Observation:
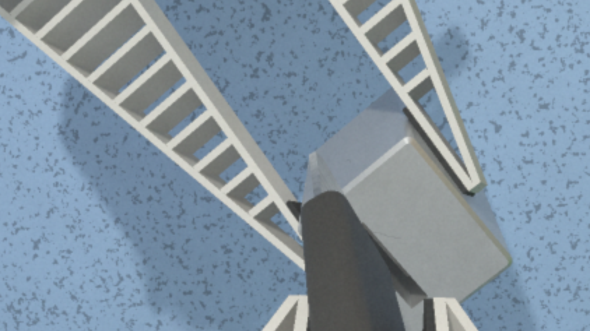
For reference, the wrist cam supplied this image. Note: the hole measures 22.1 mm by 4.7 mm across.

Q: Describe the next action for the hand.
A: Tilt the held part's rear end 4° to the left and 4° nearer to the camera, pivoting on its tip. Twist it 11° anticlockwise, as seen from its rear end. Shift the held part 11 mm to the right and 20 mm further from the camera. Then push it straight in.
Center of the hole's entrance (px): (387, 266)
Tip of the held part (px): (333, 180)
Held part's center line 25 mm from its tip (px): (341, 223)
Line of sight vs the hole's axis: 19°
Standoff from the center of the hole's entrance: 4 mm
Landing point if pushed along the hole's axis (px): (334, 174)
